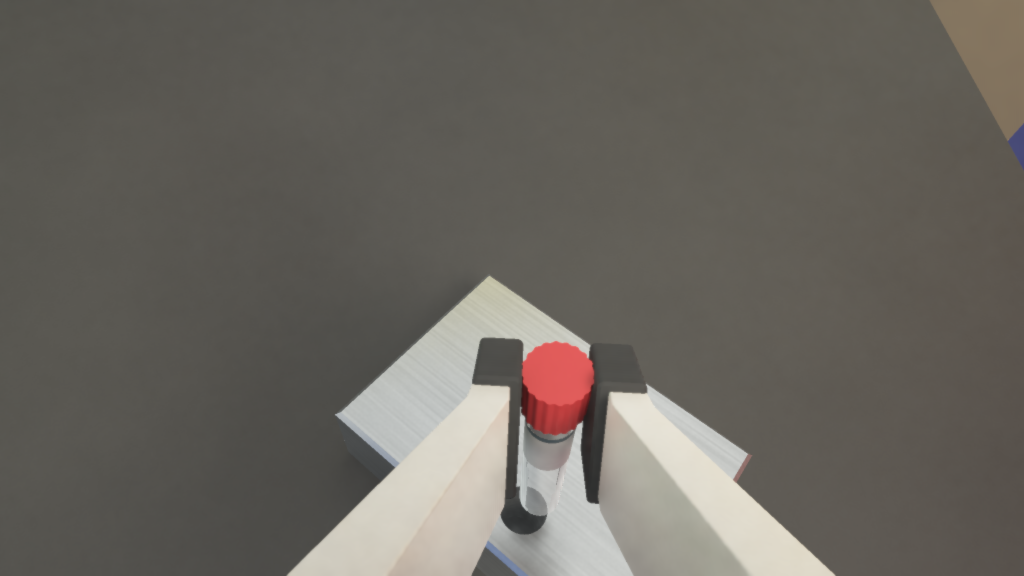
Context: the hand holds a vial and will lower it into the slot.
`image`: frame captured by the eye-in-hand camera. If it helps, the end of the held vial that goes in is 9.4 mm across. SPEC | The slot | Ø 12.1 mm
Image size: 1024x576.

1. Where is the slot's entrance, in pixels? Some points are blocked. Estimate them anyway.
[523, 509]

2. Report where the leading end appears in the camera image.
[539, 496]

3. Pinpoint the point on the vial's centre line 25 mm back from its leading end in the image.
[545, 455]

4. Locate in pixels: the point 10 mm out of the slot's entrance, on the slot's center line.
[527, 496]

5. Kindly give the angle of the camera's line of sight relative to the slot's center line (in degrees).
18

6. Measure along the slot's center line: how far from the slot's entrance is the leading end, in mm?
11 mm

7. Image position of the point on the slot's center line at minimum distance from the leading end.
[527, 494]

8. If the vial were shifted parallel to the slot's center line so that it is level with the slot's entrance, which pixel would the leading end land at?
[534, 511]

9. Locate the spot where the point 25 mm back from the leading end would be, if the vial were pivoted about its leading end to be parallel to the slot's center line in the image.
[552, 456]

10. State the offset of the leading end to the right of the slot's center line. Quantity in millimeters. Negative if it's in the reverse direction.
3

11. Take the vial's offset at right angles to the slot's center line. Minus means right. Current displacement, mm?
-3 mm

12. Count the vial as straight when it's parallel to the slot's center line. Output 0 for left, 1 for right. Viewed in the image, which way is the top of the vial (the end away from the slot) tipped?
0

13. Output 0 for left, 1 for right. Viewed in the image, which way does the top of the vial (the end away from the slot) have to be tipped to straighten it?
1
